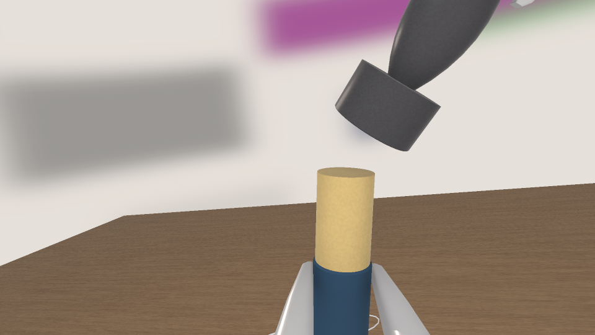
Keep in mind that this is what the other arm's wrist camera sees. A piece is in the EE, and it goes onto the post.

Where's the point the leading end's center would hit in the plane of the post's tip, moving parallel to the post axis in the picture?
(369, 168)

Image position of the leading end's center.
(371, 127)

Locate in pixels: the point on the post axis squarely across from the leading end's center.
(347, 127)

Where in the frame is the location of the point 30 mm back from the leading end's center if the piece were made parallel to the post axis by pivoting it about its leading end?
(376, 26)

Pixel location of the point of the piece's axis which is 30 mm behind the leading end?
(431, 37)

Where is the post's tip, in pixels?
(345, 172)

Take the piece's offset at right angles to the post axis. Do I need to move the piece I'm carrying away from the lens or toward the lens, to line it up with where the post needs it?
I need to move it toward the lens.

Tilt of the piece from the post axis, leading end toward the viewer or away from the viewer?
away

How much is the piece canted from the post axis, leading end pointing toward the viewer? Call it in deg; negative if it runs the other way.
-10.0

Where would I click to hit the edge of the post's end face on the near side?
(344, 177)

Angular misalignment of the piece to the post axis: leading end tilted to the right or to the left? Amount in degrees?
left, 29.9 deg
